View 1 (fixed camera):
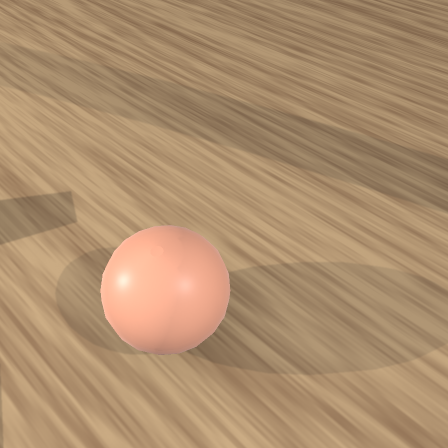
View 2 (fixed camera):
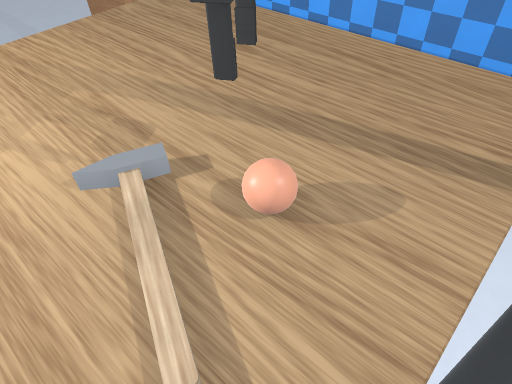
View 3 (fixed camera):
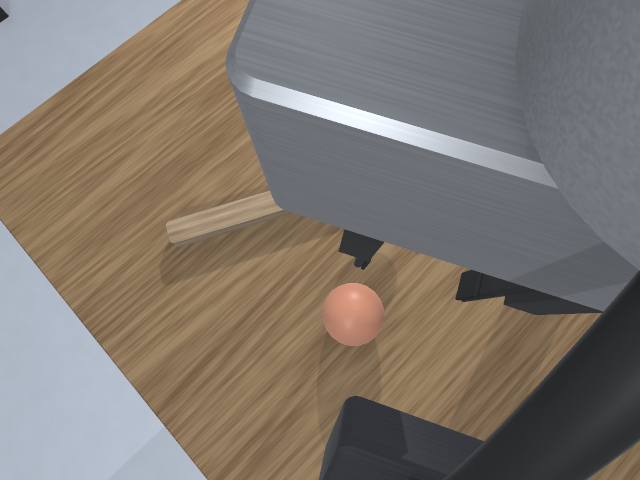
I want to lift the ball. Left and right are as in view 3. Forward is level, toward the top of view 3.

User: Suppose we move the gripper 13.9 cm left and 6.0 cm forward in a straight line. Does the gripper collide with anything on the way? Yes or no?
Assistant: No
